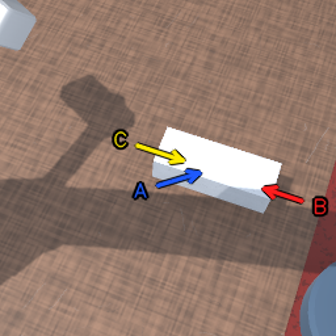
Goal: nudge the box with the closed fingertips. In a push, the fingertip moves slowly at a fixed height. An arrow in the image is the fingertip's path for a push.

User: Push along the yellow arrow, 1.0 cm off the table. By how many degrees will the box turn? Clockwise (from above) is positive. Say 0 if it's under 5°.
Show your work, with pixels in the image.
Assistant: The push goes from (137, 145) to (182, 160).
In the image, it goes mostly right.
The center of mass is at (215, 170).
The push's line passes through the center of mass.
Pushing right, through the center of mass, slides it with almost no turn.
Answer: 0
